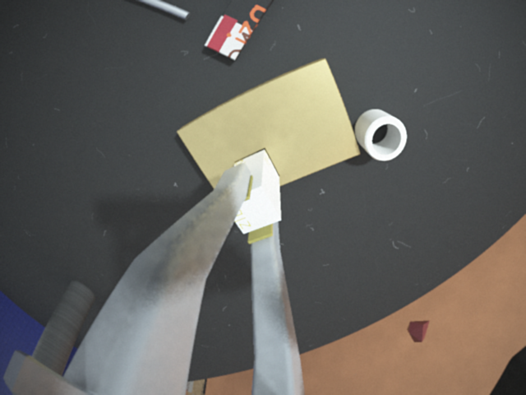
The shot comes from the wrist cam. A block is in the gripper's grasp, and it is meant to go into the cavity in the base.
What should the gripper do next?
It's lined up and straight, so guide it straight in.

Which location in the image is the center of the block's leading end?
x=257, y=170

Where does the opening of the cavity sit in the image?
x=257, y=168

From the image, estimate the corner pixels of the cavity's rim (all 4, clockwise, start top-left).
x=234, y=161, x=264, y=147, x=279, y=176, x=250, y=188

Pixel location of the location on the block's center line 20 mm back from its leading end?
x=255, y=185

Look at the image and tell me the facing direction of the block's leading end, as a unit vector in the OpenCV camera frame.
[0.01, -0.55, 0.83]

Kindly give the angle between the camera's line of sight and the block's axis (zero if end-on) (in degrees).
26

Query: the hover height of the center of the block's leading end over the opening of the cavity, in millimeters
1
